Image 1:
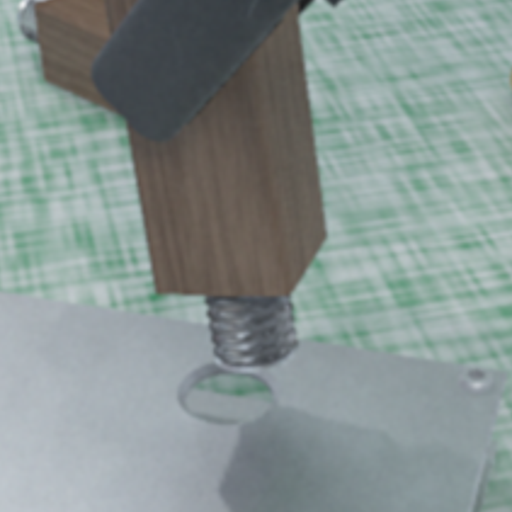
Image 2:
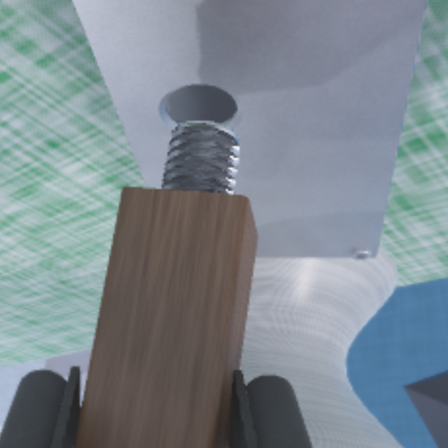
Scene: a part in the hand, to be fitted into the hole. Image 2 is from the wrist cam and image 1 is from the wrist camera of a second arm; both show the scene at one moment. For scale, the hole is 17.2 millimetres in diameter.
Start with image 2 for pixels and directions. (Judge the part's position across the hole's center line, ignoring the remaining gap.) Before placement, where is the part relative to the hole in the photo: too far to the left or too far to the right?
It's too far to the right.
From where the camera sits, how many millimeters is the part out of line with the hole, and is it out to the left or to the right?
1.6 mm, to the right
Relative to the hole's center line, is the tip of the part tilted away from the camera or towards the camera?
Towards
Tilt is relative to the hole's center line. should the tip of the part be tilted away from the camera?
yes
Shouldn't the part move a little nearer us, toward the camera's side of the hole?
No
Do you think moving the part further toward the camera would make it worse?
Yes
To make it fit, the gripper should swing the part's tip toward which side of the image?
Left
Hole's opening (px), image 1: [228, 392]
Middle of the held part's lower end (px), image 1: [256, 354]
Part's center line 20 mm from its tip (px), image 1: [241, 254]
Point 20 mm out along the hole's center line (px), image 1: [224, 306]
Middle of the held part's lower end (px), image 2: [206, 136]
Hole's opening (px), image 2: [200, 112]
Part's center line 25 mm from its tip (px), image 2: [188, 244]
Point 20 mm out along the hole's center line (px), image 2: [195, 182]
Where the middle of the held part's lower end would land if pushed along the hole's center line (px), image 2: [209, 92]
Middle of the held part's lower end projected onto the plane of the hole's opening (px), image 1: [258, 406]
